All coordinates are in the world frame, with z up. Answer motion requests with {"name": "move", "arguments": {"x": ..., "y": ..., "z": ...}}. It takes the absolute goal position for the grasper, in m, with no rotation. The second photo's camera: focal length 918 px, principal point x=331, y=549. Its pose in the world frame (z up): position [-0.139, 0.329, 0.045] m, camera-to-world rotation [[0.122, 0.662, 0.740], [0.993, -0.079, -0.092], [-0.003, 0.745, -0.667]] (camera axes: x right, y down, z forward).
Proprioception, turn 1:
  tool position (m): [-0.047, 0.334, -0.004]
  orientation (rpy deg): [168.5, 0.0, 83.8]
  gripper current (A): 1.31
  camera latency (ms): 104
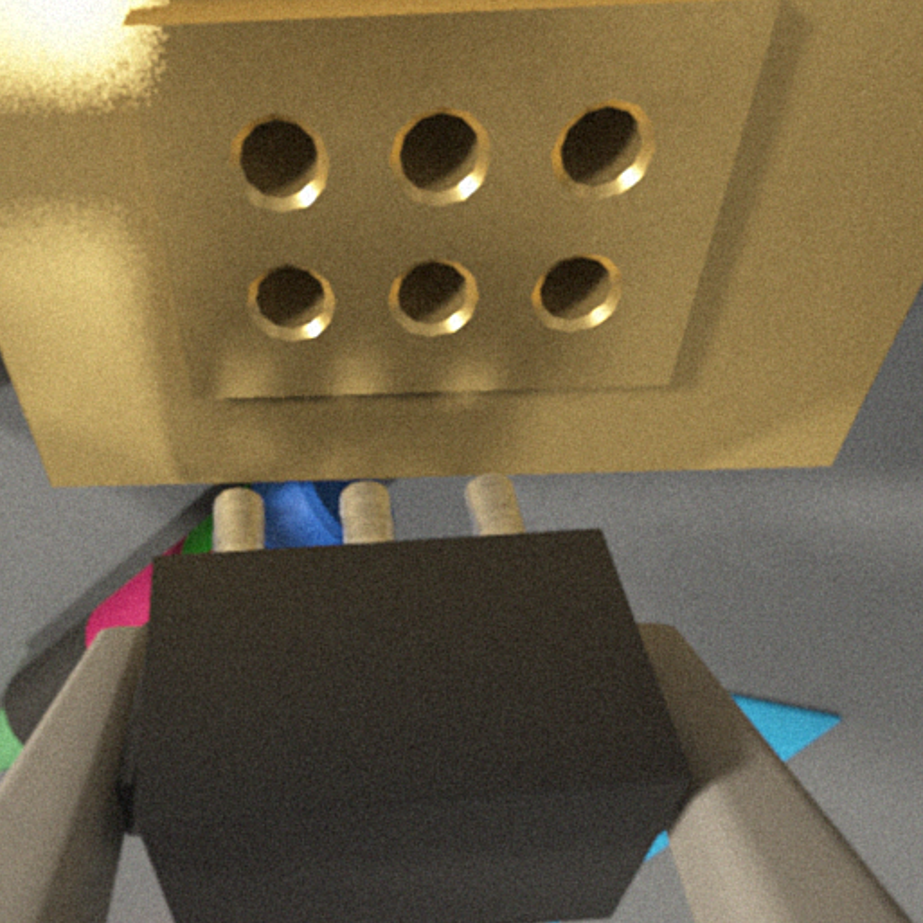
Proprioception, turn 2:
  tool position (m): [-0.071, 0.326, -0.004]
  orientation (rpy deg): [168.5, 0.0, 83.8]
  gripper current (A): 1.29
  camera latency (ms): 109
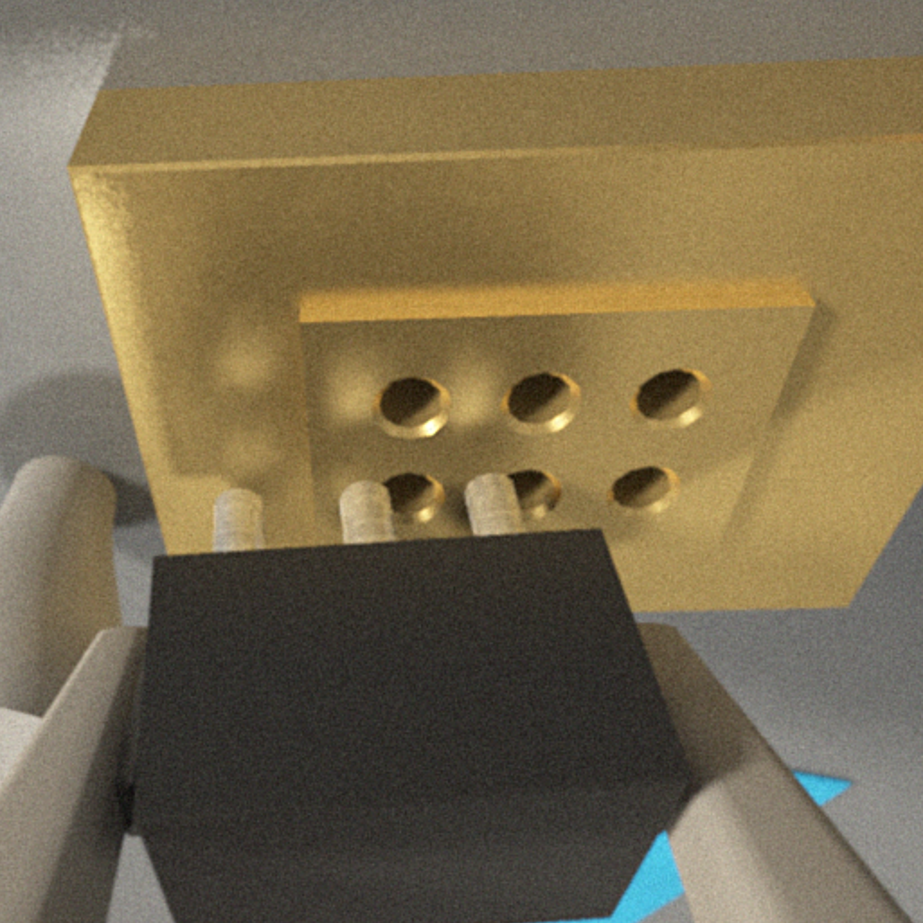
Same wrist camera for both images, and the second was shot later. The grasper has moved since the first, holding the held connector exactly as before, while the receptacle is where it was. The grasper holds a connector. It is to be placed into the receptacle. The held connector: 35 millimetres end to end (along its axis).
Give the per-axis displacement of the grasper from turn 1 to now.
[-0.024, -0.008, 0.000]
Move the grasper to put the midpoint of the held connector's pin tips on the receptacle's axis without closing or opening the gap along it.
{"name": "move", "arguments": {"x": -0.076, "y": 0.343, "z": -0.004}}
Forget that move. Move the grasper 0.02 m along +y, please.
{"name": "move", "arguments": {"x": -0.071, "y": 0.346, "z": -0.004}}
